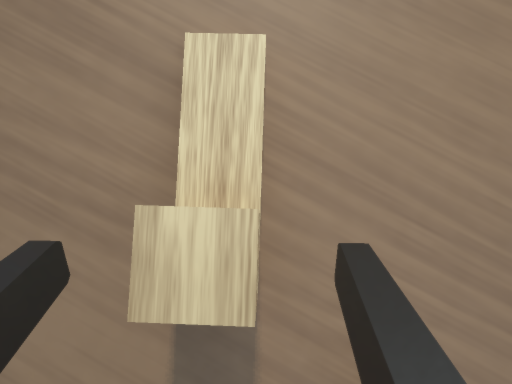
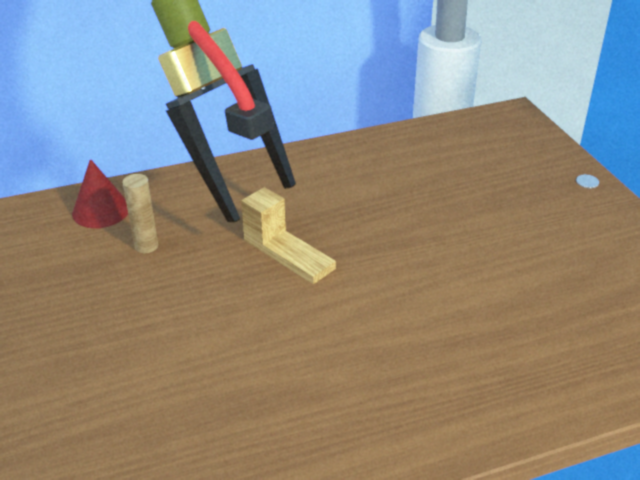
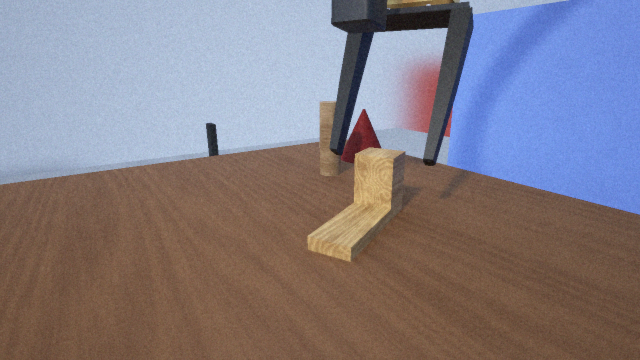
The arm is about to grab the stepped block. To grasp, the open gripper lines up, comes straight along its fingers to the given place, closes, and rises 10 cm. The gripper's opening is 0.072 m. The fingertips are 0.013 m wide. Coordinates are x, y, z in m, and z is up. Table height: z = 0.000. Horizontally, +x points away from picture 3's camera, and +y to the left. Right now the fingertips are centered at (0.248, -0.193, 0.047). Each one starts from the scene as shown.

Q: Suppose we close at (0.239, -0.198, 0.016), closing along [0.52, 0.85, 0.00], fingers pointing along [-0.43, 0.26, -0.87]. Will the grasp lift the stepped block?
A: Yes

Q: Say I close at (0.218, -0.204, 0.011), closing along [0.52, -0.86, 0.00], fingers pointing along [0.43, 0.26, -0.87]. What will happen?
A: A finger hits the stepped block on the way in.

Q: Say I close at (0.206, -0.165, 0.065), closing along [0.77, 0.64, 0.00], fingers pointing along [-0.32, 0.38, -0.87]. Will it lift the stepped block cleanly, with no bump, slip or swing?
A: No

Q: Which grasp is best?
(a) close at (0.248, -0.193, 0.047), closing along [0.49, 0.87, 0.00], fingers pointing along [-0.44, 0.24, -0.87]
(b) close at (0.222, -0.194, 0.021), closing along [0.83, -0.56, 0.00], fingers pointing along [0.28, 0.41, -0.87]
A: (a)

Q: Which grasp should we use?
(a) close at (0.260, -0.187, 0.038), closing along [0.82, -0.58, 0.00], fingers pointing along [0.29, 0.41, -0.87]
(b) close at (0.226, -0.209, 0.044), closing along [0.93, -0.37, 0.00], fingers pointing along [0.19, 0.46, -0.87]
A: (a)

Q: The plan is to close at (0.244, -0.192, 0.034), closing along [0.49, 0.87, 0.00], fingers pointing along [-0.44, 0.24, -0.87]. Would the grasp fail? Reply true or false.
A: false

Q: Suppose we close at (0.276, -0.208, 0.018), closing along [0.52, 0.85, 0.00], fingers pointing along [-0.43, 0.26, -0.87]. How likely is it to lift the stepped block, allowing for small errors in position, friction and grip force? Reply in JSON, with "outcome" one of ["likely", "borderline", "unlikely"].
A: {"outcome": "unlikely"}

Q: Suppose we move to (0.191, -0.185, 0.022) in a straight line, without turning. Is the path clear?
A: Yes.

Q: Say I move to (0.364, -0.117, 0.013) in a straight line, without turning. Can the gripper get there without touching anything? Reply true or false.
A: false

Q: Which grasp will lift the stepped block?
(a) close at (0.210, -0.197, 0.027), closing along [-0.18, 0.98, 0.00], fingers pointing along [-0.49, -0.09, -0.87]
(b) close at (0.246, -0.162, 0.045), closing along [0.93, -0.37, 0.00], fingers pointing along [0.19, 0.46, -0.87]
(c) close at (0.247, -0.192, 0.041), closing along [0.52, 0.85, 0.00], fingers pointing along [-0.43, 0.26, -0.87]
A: (c)

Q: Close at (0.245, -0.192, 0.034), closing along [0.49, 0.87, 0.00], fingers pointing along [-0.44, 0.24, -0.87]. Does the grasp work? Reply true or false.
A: true
